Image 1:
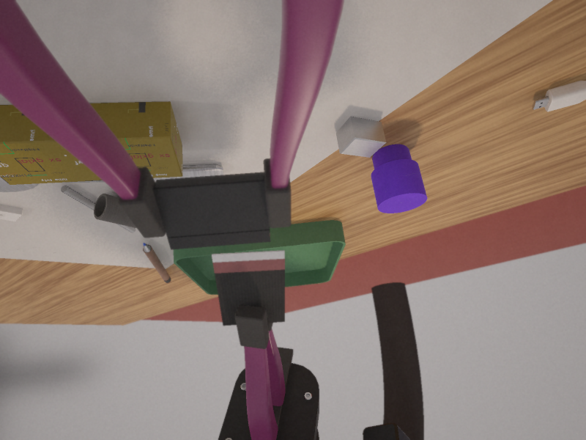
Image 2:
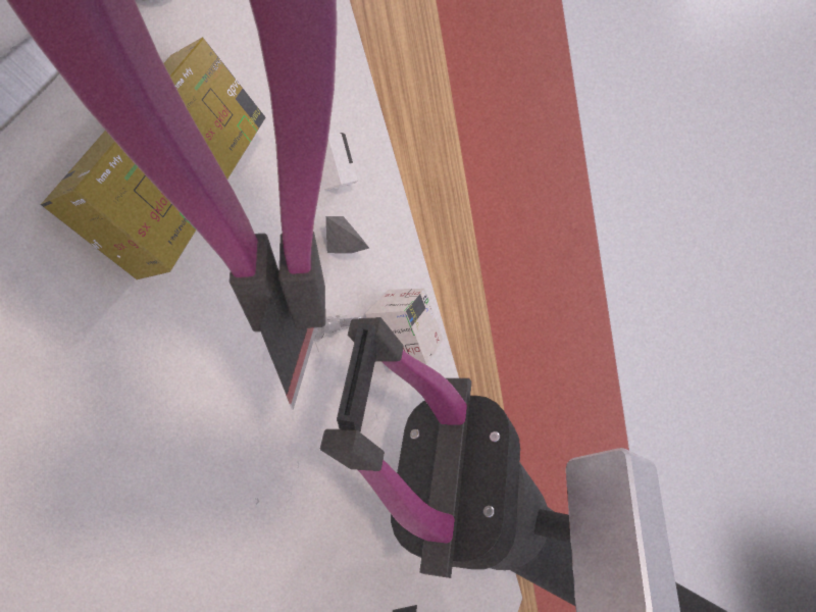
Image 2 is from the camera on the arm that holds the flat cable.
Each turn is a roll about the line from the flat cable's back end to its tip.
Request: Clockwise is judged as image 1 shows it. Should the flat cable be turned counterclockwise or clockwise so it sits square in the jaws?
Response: Clockwise

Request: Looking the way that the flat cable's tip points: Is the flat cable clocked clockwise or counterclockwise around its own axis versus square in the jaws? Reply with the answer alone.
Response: Clockwise
